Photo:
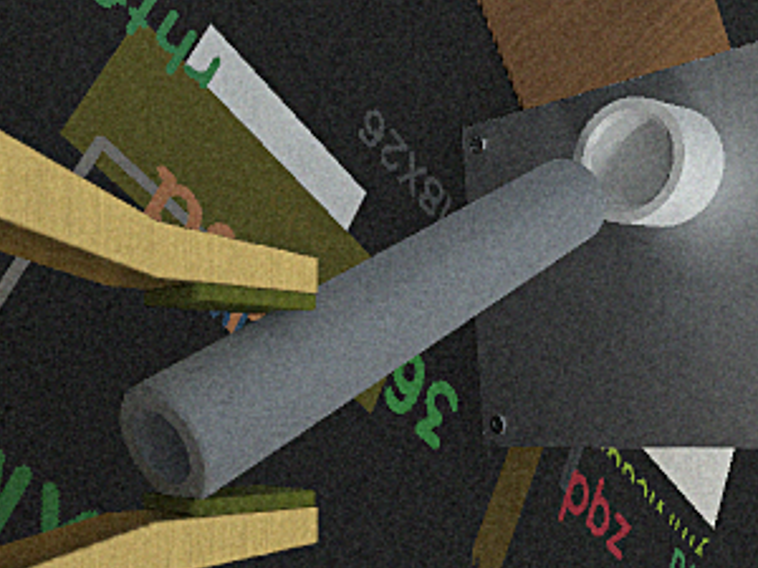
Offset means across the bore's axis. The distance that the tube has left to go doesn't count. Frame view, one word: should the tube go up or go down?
up

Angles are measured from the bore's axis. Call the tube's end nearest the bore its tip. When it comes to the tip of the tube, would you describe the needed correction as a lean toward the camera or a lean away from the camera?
Toward

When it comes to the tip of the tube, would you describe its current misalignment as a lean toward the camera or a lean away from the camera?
Away

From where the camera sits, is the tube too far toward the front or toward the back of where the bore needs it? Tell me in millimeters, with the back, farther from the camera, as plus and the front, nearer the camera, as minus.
+5.6 mm

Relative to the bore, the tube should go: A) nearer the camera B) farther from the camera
A

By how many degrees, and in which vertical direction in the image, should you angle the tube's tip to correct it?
20° down

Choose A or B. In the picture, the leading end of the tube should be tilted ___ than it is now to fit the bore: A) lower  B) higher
A
